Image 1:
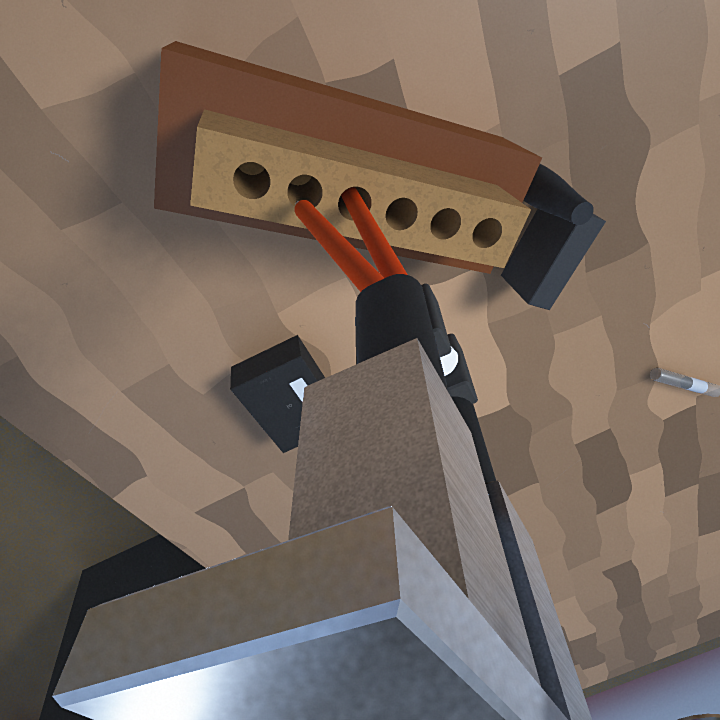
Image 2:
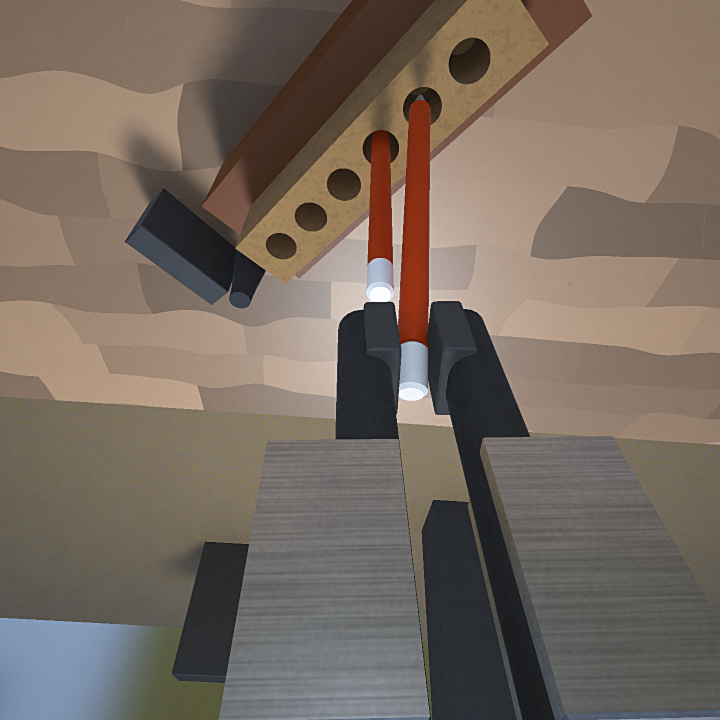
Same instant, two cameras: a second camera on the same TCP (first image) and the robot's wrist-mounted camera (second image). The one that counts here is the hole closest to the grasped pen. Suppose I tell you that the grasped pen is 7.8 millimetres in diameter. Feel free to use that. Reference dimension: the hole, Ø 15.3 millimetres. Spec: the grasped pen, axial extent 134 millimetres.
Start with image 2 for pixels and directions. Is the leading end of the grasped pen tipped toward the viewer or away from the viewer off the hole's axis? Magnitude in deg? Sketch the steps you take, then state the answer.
If it were straight, the grasped pen would be seen about 19° from end-on
It's seen about 28° from end-on
Its back end leans 28 - 19 = 9° away from the viewer, so its leading end points toward the viewer
=> toward, 9°

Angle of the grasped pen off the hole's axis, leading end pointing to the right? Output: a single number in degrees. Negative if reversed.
5

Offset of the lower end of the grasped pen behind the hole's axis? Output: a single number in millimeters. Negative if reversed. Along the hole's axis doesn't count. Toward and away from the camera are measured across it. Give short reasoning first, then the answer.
Image 2: leading end at (420, 93), hole at (422, 107)
Image 1: leading end at (296, 201), hole at (305, 192)
Let g be the gap along the axis, d the offset away from image 2's camera, and s the offset to the right in image 2
s ≈ 0.0 mm
In image 2 it looks -4.9 mm out along the axis: 0.34 g + 0.94 d = -4.9
In image 1 it looks 2.5 mm out along the axis: 0.3 g - 0.46 d - 0.84 s = 2.5
Solving: g = 0.2 mm, d = -5.3 mm
=> -5.3
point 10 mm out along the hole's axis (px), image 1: (307, 200)
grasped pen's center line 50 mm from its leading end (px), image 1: (331, 240)
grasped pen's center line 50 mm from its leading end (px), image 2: (417, 174)
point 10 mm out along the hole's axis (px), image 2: (423, 117)
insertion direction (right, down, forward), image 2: [0.03, -0.73, 0.69]
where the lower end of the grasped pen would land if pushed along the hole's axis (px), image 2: (420, 93)
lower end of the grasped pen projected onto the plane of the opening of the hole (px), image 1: (296, 201)
